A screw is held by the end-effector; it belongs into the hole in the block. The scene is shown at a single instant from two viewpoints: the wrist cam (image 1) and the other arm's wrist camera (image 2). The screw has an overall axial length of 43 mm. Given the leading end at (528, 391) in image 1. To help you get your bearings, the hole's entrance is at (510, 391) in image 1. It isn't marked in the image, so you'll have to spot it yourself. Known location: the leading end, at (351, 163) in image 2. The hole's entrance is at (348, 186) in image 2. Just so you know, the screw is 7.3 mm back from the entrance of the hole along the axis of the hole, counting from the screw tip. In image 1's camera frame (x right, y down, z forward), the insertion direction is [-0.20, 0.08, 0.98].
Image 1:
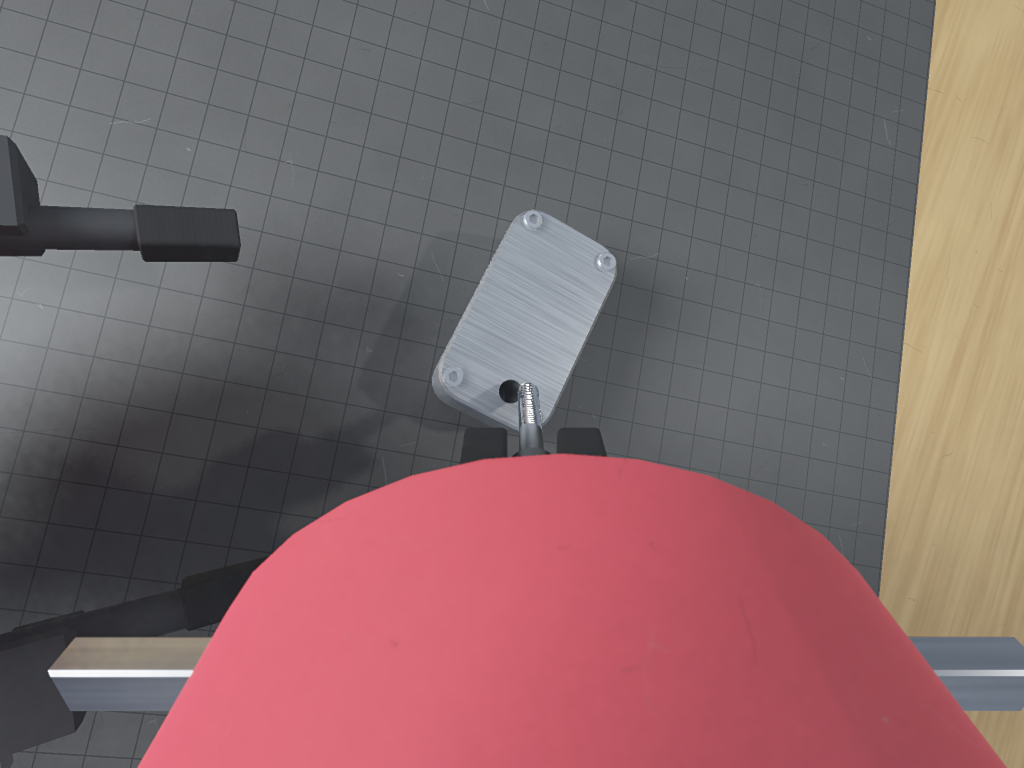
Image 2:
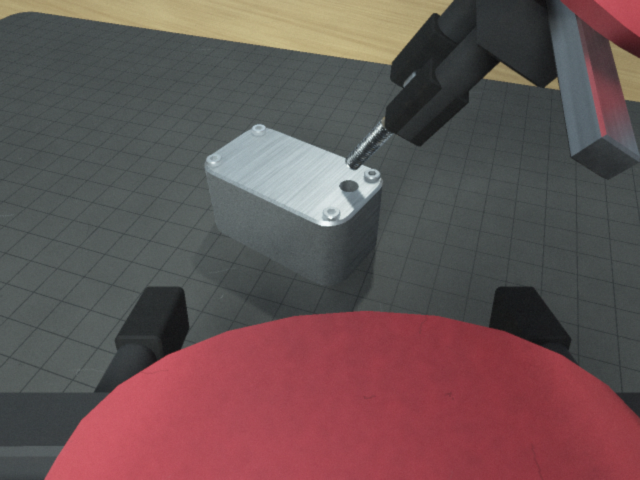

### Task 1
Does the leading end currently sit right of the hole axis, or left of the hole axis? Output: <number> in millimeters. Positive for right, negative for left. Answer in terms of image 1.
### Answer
+3.6
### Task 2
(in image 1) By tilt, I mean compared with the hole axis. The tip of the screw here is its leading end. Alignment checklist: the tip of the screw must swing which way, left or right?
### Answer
left
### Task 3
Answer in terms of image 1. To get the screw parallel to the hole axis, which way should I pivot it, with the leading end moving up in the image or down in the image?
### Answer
Down
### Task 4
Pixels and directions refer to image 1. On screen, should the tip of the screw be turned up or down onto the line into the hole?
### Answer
down
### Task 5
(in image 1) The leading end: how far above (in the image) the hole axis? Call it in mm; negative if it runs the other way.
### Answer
-0.3
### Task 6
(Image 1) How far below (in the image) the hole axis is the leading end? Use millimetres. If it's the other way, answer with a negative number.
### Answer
+0.3
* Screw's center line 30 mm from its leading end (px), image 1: (531, 448)
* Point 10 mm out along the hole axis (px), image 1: (517, 389)
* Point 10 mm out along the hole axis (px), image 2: (350, 163)
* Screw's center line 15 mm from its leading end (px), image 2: (375, 139)
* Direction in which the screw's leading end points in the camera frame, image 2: [-0.48, 0.42, 0.77]
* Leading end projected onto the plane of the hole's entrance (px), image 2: (350, 180)
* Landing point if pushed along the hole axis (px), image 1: (522, 392)
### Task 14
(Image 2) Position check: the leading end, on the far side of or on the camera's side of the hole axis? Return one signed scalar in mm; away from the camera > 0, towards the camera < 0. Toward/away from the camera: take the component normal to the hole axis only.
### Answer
+3.5
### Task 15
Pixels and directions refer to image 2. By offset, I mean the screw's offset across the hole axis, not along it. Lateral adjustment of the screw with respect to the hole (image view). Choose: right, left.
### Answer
Left
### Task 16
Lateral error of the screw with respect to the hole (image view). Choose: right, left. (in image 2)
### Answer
Right
